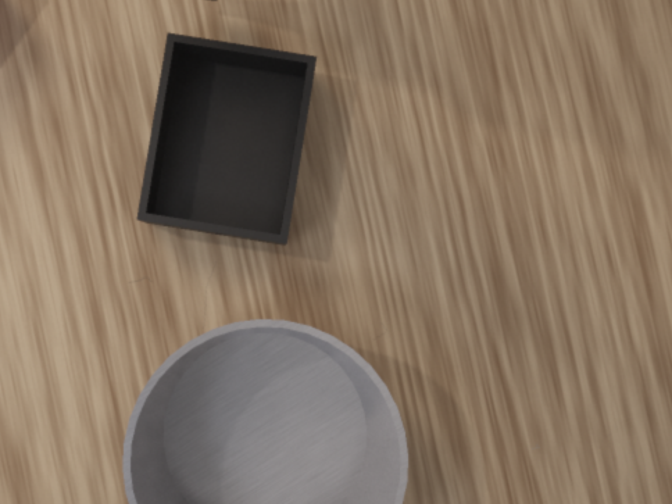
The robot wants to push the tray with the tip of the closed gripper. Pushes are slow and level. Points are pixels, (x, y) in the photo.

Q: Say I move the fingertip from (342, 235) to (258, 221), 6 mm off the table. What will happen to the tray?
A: It slides, and turns clockwise by about 20° (seen from above).
